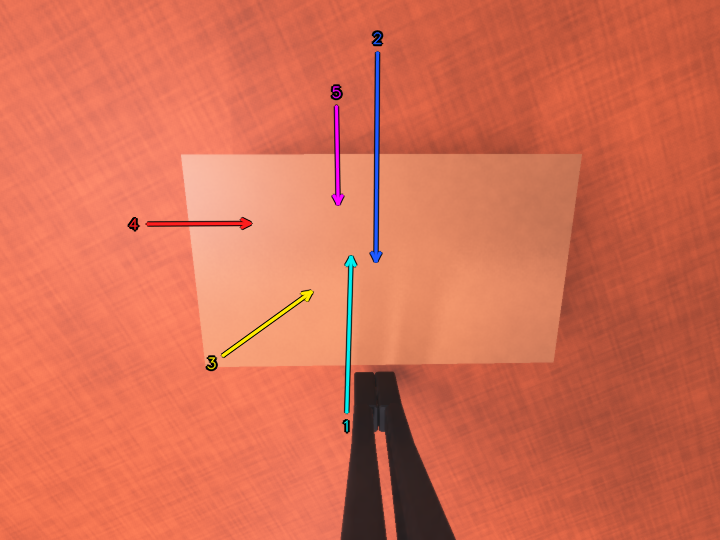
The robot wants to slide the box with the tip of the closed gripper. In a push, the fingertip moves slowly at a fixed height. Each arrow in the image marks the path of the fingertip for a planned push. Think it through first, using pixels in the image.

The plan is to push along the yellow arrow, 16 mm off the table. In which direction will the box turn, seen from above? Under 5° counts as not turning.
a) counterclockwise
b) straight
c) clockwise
Center of mass: (377, 252)
Path: (223, 355) to (310, 292)
Looking along the push, its line passes 1 mm left of the center of mass.
The fingertip meets that side 54° from head-on, so it slides along it, and the force ends up left of the center of mass.
That turns it clockwise.
Answer: c
